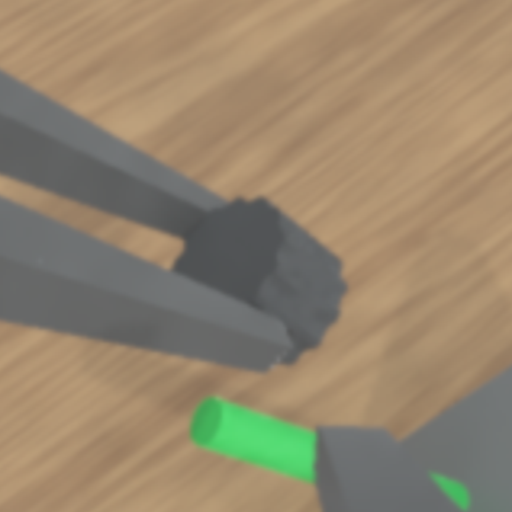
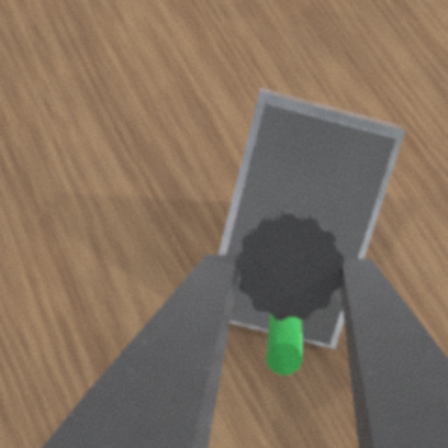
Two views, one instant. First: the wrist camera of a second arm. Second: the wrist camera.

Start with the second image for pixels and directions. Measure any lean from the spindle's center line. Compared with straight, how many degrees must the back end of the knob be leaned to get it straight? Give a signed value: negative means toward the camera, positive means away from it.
+14°
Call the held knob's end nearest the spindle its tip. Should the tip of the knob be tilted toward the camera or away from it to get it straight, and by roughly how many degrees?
Toward the camera, 14°
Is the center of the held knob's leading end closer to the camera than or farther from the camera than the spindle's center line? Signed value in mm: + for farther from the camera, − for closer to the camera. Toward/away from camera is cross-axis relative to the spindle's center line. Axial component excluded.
-26
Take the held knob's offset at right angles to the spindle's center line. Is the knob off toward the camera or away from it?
toward
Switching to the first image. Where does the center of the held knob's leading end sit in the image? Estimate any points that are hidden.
x=288, y=307
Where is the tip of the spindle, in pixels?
x=205, y=421
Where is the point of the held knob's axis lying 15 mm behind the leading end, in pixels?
x=229, y=262
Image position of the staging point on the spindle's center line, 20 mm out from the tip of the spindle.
x=107, y=388
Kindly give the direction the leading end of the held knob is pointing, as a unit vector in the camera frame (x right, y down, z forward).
[0.66, 0.41, 0.63]
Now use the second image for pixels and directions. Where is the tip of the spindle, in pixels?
x=284, y=359
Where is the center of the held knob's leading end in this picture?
x=289, y=259
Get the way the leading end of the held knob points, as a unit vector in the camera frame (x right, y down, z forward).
[0.00, -0.11, 0.99]
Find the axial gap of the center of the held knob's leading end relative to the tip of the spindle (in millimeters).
3 mm
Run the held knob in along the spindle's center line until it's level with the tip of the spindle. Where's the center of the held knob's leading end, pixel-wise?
x=289, y=254
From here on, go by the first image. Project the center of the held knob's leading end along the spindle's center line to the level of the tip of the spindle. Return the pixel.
x=304, y=313
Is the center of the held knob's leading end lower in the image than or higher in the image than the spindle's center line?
higher
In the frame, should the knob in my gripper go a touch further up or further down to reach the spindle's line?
down
